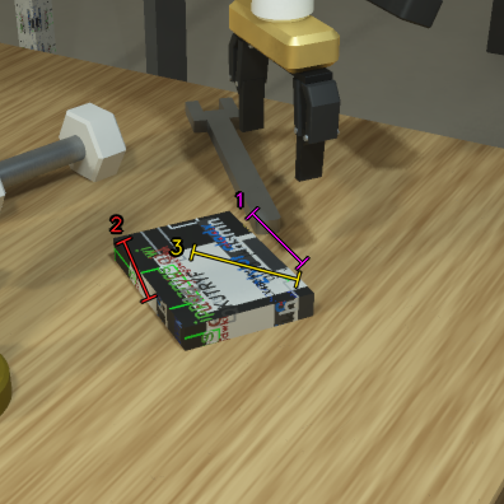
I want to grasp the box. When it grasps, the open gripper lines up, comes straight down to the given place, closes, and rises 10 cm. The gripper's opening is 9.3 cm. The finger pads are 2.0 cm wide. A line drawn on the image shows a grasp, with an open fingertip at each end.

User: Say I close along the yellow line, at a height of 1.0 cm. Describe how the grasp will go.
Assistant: A finger hits the box on the way in.
